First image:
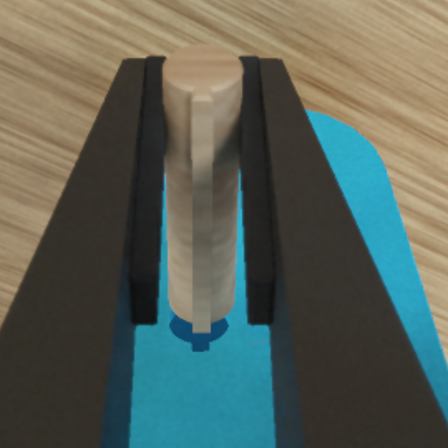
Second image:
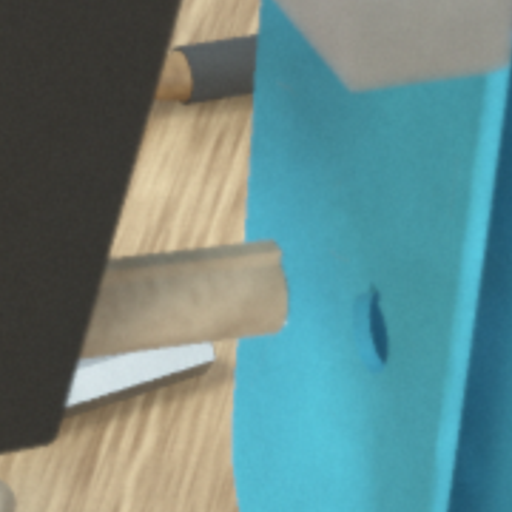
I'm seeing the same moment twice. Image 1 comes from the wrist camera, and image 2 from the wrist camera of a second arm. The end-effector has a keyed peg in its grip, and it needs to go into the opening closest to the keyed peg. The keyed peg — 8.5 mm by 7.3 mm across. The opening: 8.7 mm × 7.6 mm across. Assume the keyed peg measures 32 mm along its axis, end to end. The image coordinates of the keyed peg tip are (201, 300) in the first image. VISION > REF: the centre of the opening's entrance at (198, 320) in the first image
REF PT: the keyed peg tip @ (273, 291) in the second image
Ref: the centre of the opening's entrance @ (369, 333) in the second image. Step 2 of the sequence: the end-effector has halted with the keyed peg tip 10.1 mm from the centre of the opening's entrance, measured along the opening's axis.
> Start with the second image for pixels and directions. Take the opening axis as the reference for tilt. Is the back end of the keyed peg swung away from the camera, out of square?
No
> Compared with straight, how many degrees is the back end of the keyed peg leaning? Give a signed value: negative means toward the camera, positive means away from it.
-2°
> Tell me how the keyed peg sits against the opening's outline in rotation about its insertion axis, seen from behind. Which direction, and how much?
Clockwise, 3 degrees
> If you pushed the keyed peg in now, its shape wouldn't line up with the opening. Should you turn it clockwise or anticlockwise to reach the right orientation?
Turn it anticlockwise.
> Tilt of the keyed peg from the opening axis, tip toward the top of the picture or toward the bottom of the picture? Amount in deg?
2° down
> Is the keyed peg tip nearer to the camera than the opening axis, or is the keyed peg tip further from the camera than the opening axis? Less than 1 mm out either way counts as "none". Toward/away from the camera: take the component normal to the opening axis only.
Nearer
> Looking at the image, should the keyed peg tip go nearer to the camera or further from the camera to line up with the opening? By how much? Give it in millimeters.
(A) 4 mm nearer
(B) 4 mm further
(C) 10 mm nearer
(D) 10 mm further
B
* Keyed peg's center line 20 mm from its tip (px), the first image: (202, 165)
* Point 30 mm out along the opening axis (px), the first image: (198, 122)
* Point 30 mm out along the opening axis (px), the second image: (57, 390)
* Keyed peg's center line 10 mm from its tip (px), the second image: (167, 304)
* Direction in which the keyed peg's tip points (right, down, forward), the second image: [0.90, -0.17, 0.41]
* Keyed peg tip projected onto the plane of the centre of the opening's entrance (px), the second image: (376, 273)
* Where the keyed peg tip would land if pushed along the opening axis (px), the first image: (201, 360)
